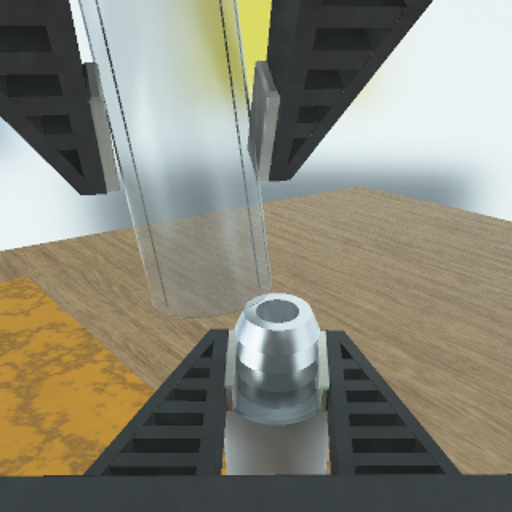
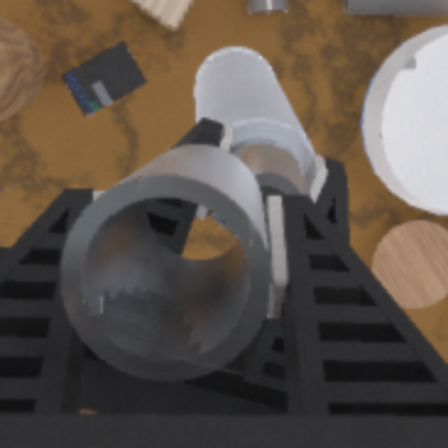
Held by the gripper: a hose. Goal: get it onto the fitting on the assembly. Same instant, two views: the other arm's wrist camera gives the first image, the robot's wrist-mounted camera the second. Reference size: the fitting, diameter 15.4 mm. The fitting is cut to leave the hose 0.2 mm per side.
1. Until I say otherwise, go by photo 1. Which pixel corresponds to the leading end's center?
[213, 293]
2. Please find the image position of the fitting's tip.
[277, 310]
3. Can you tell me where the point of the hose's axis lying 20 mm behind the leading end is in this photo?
[190, 167]
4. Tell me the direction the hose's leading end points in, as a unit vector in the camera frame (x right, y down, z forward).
[0.08, 0.85, 0.52]
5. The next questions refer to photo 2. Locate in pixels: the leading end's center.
[198, 209]
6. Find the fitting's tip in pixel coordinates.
[266, 209]
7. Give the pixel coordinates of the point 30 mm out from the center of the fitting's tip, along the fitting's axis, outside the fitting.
[285, 282]
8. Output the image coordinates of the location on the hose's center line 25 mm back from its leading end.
[186, 235]
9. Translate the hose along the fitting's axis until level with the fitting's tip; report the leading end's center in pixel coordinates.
[198, 200]
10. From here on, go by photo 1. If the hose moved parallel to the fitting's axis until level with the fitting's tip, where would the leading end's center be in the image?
[214, 316]
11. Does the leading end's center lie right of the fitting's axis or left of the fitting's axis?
left
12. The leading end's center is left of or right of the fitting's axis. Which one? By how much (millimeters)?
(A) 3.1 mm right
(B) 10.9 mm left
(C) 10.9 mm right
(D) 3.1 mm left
B
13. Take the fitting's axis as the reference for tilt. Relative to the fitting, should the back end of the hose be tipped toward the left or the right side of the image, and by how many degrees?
Toward the right side, 6 degrees
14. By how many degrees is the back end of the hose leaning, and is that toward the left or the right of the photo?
6°, toward the left.
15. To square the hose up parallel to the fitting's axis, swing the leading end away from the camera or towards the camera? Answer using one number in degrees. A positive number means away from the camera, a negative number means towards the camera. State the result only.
9
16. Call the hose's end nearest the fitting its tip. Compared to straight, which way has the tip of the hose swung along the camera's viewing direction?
Toward the camera
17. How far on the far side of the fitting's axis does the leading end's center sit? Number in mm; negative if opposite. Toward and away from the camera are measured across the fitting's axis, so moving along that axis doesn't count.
-1.3
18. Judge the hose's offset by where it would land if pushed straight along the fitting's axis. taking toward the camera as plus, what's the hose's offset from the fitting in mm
+1.3 mm
